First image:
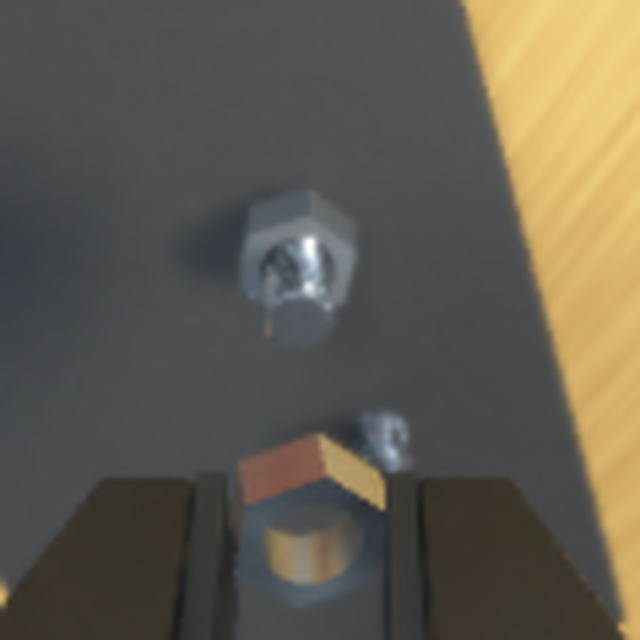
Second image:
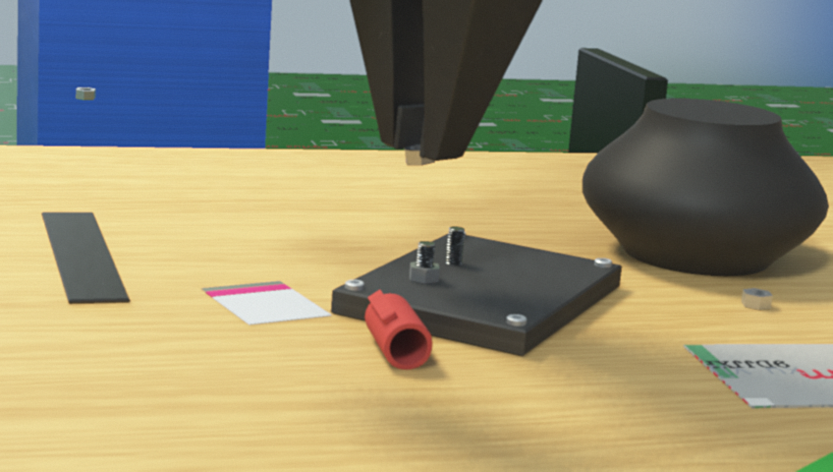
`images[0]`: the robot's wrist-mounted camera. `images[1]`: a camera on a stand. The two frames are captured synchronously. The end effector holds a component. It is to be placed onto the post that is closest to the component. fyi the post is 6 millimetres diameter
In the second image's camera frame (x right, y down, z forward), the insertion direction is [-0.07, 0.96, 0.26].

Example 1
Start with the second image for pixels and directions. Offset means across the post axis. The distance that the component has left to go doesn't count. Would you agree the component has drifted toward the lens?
Yes

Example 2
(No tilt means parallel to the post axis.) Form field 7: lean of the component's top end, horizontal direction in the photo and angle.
Left, 9°

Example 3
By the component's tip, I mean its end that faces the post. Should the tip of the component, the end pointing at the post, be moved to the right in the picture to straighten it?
No
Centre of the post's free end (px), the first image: (298, 322)
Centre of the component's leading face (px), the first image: (302, 498)
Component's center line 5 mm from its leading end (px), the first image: (312, 543)
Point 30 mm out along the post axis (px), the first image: (302, 574)
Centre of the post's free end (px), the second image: (426, 242)
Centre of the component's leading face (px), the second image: (420, 162)
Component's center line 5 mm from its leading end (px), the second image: (419, 147)
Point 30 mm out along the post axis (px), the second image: (433, 156)
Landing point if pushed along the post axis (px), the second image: (414, 245)
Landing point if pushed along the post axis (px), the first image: (298, 262)
